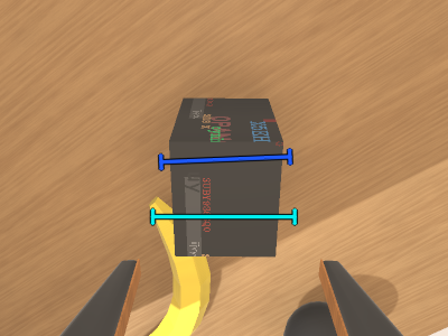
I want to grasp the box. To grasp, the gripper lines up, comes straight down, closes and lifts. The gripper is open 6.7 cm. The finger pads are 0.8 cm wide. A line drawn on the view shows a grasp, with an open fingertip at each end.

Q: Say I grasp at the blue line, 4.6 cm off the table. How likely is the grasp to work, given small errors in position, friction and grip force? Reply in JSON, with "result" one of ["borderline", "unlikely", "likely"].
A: {"result": "likely"}
